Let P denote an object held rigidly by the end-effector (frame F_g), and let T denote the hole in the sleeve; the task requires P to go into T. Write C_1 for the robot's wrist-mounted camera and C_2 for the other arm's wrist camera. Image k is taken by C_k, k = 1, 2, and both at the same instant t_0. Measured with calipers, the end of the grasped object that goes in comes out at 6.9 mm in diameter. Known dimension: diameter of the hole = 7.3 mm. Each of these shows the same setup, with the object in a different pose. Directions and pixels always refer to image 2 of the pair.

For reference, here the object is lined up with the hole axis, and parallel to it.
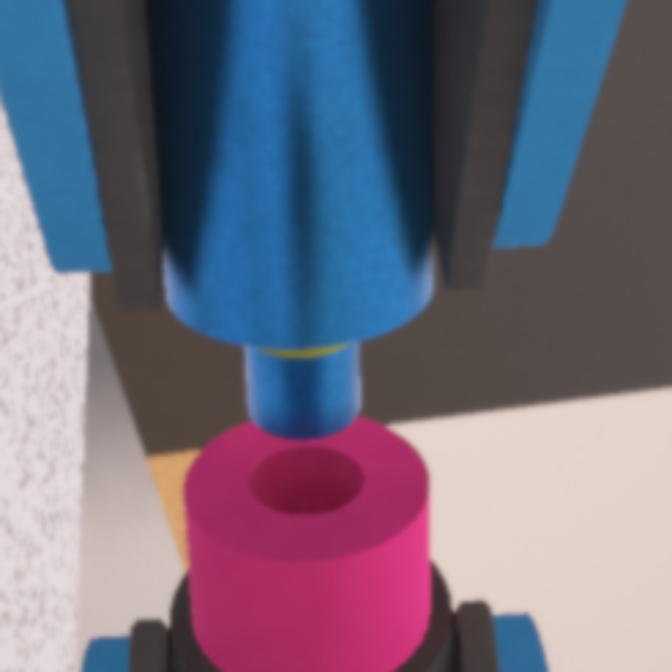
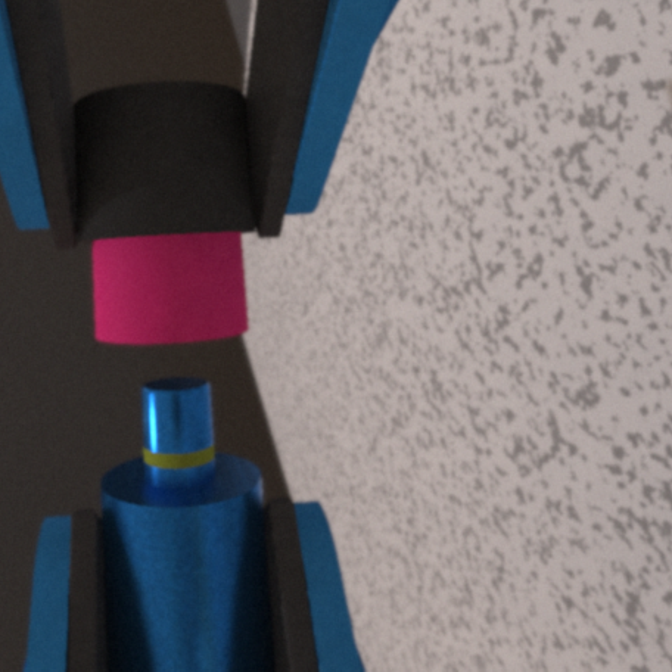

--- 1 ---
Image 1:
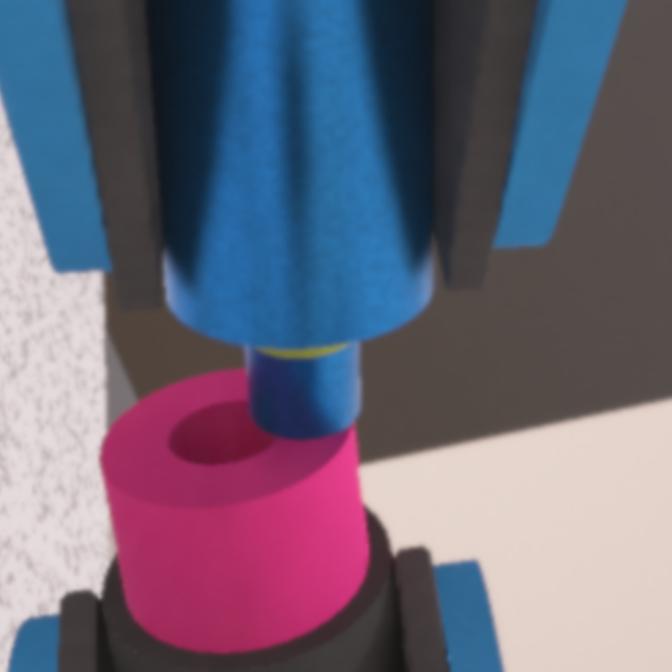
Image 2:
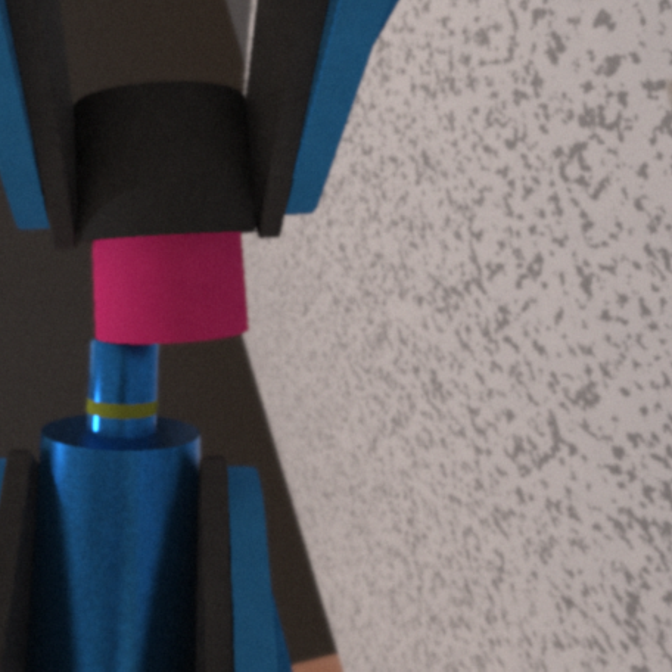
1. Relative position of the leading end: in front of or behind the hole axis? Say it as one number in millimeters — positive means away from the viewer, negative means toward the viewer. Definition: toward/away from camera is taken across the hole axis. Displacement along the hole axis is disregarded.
0.4
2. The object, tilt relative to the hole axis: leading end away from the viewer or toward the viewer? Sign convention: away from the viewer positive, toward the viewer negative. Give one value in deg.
2
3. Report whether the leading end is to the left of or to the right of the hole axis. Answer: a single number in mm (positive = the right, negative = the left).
-4.9
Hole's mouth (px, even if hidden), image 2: (172,332)

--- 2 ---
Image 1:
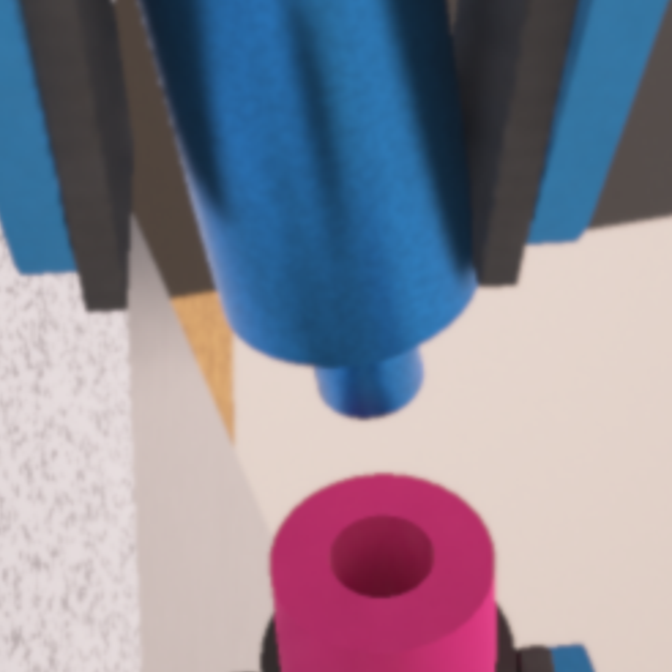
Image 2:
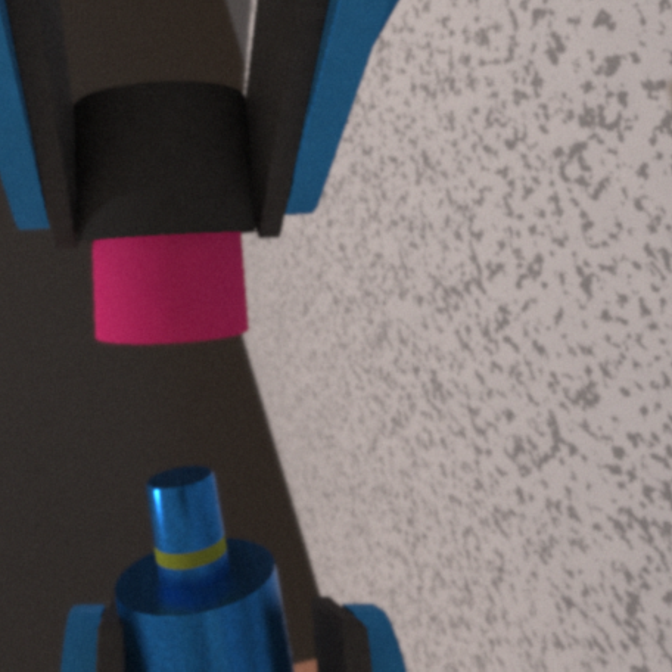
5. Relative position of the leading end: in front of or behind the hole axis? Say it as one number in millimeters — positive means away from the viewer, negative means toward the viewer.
1.2
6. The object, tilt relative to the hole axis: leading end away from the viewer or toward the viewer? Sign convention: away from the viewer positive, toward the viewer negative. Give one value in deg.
3
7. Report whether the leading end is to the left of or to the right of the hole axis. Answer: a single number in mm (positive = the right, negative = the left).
-0.1
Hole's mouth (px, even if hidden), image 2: (172,332)
